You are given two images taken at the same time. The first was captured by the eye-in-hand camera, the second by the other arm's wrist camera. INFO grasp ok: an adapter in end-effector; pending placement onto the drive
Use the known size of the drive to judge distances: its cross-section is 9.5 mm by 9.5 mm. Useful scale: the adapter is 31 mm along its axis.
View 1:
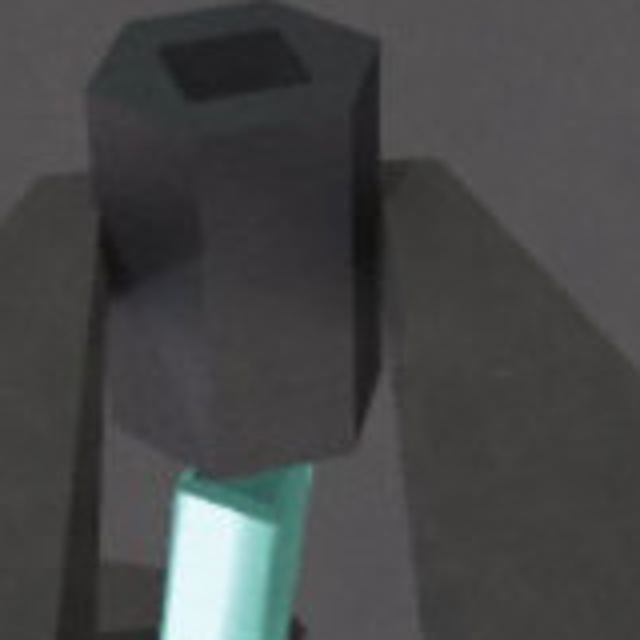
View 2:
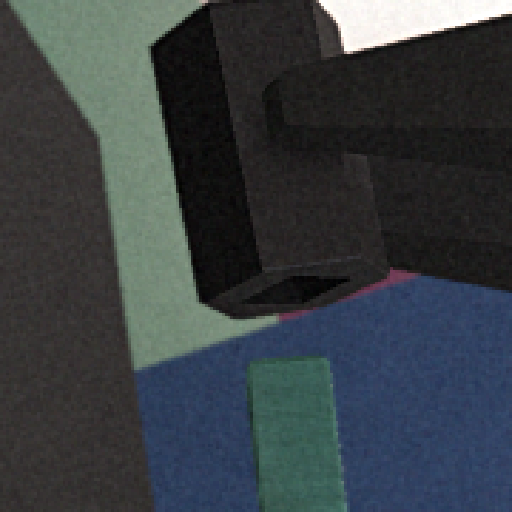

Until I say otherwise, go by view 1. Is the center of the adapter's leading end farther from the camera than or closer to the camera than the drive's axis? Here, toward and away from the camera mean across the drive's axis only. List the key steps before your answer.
View 1: leading end at (247, 399), drive at (246, 463)
View 2: leading end at (296, 290), drive at (285, 369)
Let g be the gap along the axis, d the offset away from view 1's camera, and s the offset to the right in view 1
s ≈ -0.5 mm
In view 1 it looks 5.2 mm out along the axis: 0.7 g + 0.71 d = 5.2
In view 2 it looks 2.2 mm across the axis (right is positive): -0.94 d - 0.34 s = 2.2
Solving: g = 9.6 mm, d = -2.2 mm
So: Closer

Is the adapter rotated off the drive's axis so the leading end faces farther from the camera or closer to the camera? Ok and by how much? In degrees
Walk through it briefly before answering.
Leading end at (247, 399)
30 mm back along its center line: (234, 77)
If it were straight, that would be at (283, 109)
The difference has a component of 32.3 px farther from the camera
At about 7.88 px/mm, that's 32.3 / 7.88 = 4.1 mm
Its rear end leans asin(4.1 / 30) = 8° that way, so its leading end points closer to the camera
So: 8 degrees closer

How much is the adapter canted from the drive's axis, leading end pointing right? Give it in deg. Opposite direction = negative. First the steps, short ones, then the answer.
Leading end at (247, 399)
30 mm back along its center line: (234, 77)
If it were straight, that would be at (283, 109)
The difference has a component of 53.0 px left
At about 13.35 px/mm, that's 53.0 / 13.35 = 4.0 mm
Its rear end leans asin(4.0 / 30) = 8° that way, so its leading end points right
So: 8
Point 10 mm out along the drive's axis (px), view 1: (257, 379)
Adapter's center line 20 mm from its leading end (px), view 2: (263, 126)
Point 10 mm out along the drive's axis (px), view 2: (276, 289)
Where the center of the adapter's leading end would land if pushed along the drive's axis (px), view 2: (304, 367)
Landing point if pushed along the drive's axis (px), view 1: (238, 480)
